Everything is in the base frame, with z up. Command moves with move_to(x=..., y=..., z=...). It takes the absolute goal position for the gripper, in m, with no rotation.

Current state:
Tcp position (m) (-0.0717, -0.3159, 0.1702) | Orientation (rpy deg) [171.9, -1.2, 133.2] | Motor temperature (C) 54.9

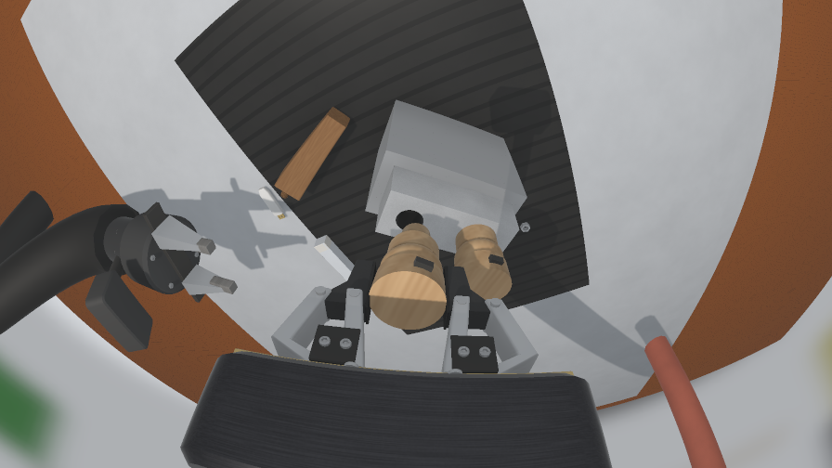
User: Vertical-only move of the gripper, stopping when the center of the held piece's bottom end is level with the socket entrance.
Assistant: move_to(x=-0.0717, y=-0.3159, z=0.1529)
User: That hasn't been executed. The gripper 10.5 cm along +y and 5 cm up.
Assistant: move_to(x=-0.0717, y=-0.2109, z=0.2202)
